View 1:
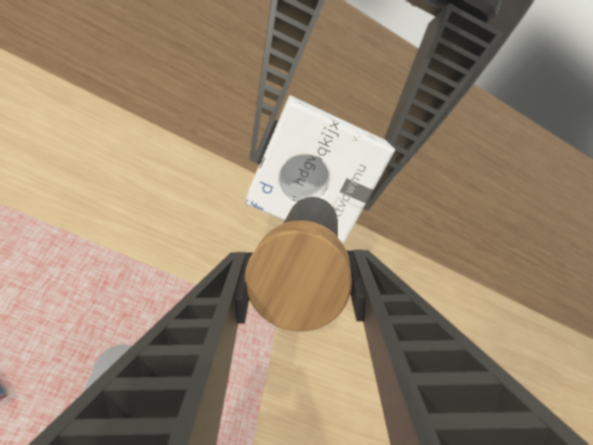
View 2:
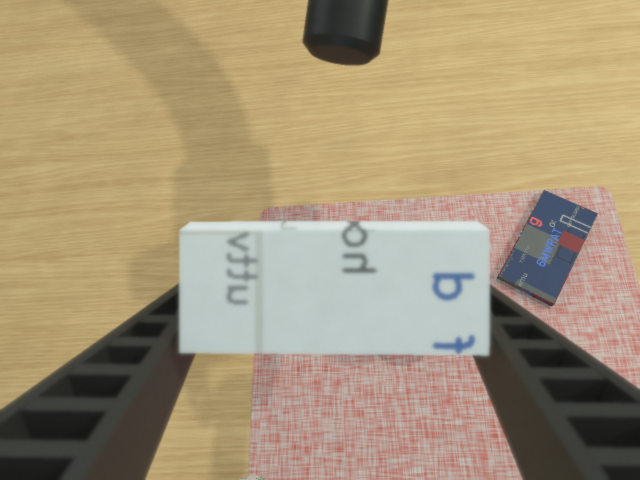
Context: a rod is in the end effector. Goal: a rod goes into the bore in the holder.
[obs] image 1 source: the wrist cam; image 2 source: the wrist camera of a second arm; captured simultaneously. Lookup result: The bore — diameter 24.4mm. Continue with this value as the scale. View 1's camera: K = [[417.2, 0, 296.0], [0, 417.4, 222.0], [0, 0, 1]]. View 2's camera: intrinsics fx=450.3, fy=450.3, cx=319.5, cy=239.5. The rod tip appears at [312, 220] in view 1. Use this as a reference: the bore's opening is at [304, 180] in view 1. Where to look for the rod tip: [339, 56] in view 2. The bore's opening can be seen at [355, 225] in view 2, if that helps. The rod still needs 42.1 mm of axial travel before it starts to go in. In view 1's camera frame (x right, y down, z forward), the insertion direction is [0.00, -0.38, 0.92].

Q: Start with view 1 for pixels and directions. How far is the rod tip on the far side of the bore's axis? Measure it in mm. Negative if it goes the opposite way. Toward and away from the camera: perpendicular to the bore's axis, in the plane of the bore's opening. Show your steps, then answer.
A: View 1: leading end at [312, 220], bore at [304, 180]
View 2: leading end at [339, 56], bore at [355, 225]
Let g be the gap along the axis, d the offset away from view 1's camera, and s the offset to the right in view 1
s ≈ 2.1 mm
In view 1 it looks 15.7 mm out along the axis: 0.29 g + 0.96 d - 0.02 s = 15.7
In view 2 it looks 42.0 mm out along the axis: 1.0 g - 0.02 d + 0.01 s = 42.0
Solving: g = 42.1 mm, d = 3.7 mm
Answer: 3.7
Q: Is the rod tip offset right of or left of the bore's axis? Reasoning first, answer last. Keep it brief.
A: Leading end at [312, 220], bore at [304, 180]
Gap along the axis ≈ 42.1 mm
Pushed straight in, it lands at [309, 187]
Its miss has a component of 4.4 px right
Scale that way ≈ 2.08 px/mm
Offset = 4.4 / 2.08 = 2.1 mm
Answer: Right
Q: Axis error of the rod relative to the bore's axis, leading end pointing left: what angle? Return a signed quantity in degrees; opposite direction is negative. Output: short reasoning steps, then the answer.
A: Leading end at [312, 220]
50 mm back along its center line: [302, 260]
If it were straight, that would be at [319, 288]
The difference has a component of 14.4 px left
At about 3.64 px/mm, that's 14.4 / 3.64 = 4.0 mm
Its back end leans asin(4.0 / 50) = 5° that way, so its leading end points right
Answer: -5
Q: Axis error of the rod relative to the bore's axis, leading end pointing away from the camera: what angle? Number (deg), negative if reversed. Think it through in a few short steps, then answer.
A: If it were straight, the rod would be seen about 22° from end-on
It's seen about 13° from end-on
Its back end leans 22 - 13 = 9° towards the camera, so its leading end points away from the camera
Answer: 9
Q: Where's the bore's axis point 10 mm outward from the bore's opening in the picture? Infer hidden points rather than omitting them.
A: [304, 186]
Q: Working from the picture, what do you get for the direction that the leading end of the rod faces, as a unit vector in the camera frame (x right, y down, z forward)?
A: [0.09, -0.23, 0.97]
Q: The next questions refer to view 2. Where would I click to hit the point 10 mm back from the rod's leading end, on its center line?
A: [346, 14]
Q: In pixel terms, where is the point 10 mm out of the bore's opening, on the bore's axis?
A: [355, 184]
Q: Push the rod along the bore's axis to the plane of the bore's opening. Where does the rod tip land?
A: [339, 226]
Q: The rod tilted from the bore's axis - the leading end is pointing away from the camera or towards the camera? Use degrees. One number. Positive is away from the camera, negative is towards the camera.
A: 6
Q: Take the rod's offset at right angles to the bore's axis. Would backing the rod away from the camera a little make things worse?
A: Yes
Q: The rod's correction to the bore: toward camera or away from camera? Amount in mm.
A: Toward camera, 2.2 mm.
